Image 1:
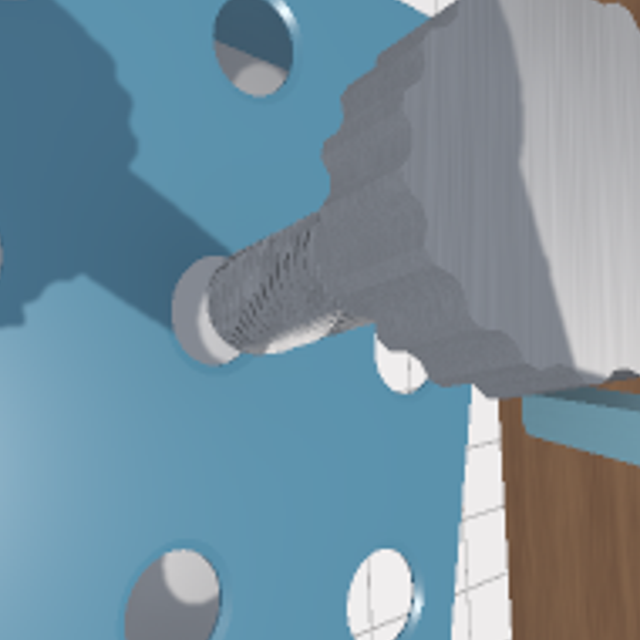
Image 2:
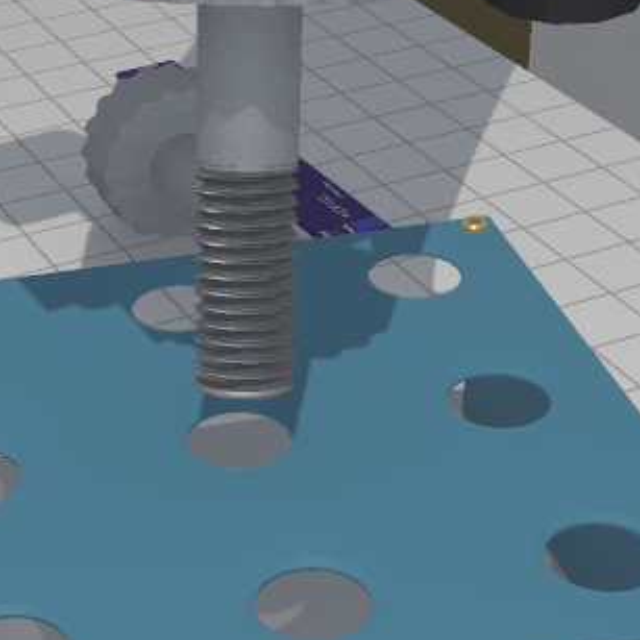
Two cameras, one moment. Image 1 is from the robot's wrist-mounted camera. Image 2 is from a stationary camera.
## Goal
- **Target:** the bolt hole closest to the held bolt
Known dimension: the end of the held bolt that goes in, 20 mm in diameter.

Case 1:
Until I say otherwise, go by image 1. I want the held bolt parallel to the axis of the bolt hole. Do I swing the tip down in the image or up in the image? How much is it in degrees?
up, 8°
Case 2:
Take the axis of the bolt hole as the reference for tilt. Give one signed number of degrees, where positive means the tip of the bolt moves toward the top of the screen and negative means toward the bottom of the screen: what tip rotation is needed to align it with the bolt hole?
8
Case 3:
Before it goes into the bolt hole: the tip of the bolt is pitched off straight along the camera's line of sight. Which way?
Away from the lens
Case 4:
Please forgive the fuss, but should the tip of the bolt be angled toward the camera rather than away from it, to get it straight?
Yes
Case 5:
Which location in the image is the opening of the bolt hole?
(219, 310)
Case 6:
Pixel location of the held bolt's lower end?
(255, 302)
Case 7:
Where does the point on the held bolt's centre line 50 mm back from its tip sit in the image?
(392, 247)
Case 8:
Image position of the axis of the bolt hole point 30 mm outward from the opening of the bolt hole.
(328, 307)
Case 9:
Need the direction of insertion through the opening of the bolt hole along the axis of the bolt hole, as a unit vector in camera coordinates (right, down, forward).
[-0.75, 0.09, 0.65]
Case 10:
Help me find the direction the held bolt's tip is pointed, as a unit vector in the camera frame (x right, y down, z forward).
[-0.54, 0.25, 0.81]
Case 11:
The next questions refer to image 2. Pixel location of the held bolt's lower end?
(243, 388)
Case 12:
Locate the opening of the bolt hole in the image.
(238, 435)
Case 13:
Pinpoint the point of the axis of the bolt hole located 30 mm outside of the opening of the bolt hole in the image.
(237, 302)
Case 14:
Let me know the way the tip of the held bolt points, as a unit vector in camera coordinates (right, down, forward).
[-0.01, 0.96, 0.27]
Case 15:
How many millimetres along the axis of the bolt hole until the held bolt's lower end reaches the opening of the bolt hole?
11 mm
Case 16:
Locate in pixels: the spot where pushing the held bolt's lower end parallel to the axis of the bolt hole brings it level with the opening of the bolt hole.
(244, 433)
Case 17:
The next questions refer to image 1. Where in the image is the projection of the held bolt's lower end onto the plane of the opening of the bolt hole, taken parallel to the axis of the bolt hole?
(219, 303)
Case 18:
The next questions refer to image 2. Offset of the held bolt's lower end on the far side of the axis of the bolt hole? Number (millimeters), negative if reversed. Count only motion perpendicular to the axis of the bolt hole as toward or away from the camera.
+1
